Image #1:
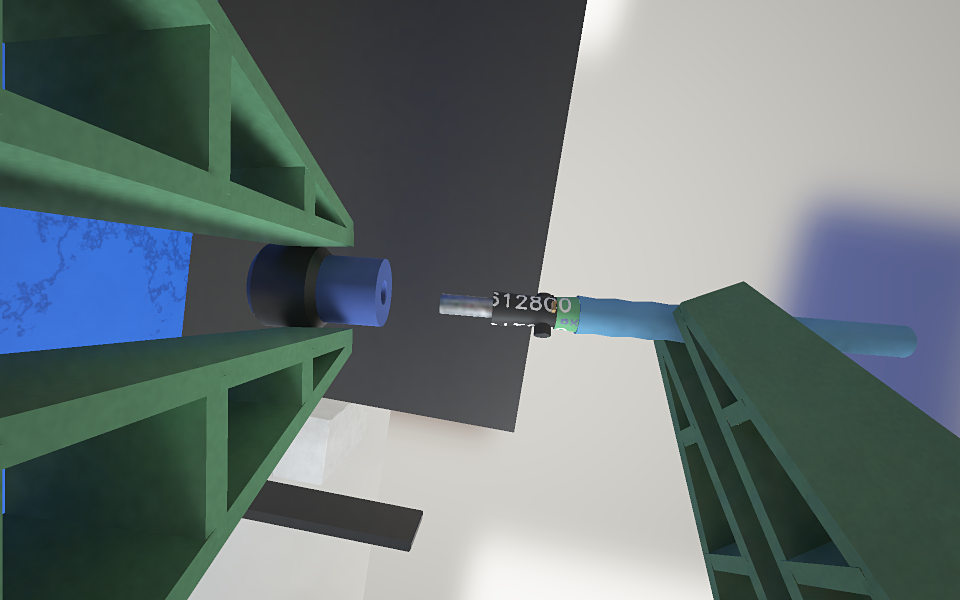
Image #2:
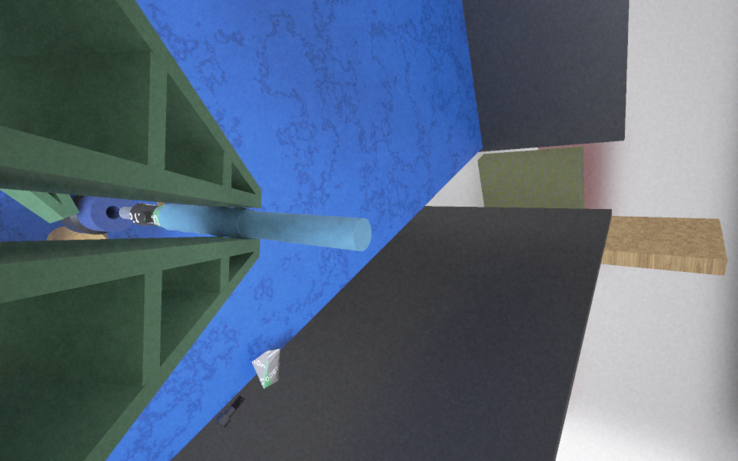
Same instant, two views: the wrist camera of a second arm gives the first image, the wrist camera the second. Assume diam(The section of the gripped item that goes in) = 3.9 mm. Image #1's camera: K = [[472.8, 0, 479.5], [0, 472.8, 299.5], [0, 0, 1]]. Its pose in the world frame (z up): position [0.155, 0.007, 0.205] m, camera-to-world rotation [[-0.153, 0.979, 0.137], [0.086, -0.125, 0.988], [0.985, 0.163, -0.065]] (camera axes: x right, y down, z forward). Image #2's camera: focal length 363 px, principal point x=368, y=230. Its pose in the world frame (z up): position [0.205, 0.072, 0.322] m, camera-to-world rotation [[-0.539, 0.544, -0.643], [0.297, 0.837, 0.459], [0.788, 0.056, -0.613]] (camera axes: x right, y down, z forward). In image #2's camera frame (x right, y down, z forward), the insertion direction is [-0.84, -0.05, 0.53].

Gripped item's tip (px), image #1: x=440, y=303
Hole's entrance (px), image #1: x=384, y=292
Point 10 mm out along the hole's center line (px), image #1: x=434, y=296
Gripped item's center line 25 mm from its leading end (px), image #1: x=568, y=314
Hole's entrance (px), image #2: x=113, y=212
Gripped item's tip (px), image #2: x=125, y=212
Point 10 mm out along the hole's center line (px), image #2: x=128, y=213
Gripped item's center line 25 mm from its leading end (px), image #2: x=169, y=216
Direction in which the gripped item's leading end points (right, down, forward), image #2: [-0.84, -0.07, 0.53]
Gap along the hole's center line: 11.4 mm
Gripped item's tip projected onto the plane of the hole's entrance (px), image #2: x=109, y=211
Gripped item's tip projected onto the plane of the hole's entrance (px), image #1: x=382, y=299

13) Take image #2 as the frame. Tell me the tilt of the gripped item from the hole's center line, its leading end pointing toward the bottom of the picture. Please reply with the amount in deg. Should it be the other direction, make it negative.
-1.4

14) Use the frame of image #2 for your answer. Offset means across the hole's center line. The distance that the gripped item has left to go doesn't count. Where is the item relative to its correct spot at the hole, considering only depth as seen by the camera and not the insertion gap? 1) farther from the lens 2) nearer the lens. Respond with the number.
2

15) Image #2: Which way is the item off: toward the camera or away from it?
Toward the camera, 1.5 mm.
